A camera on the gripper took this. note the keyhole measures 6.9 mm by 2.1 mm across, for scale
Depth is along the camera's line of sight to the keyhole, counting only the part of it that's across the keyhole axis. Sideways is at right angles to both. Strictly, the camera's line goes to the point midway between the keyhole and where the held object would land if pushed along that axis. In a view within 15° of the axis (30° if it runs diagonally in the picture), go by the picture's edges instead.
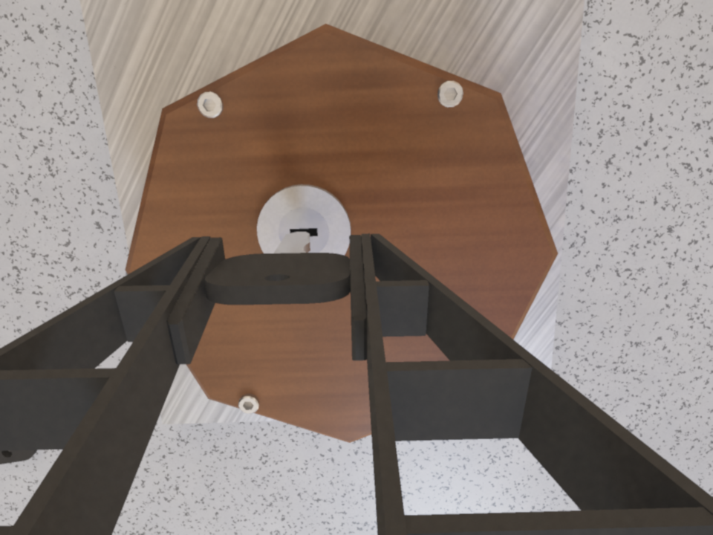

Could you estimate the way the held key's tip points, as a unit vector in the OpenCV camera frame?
[-0.02, -0.24, 0.97]
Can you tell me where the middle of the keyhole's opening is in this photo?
(303, 232)
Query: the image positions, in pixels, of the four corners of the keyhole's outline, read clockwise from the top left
(289, 228), (317, 227), (317, 236), (290, 237)
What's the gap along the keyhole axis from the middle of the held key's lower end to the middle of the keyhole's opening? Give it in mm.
4.9 mm
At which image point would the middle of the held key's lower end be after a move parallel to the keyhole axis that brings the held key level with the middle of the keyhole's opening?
(303, 230)
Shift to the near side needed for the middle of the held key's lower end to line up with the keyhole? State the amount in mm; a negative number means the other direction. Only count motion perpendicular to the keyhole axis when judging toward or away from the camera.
-0.5
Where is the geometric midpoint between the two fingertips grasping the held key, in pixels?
(287, 254)
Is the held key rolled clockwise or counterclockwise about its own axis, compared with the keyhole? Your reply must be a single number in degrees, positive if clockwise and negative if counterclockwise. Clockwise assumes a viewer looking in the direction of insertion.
2
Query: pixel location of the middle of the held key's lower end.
(301, 235)
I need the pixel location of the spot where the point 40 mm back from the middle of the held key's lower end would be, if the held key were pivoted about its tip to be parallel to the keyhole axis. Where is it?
(274, 300)
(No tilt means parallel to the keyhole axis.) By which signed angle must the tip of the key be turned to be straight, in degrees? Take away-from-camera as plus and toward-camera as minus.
-6°
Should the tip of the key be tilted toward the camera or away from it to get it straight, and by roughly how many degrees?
Toward the camera, 6°
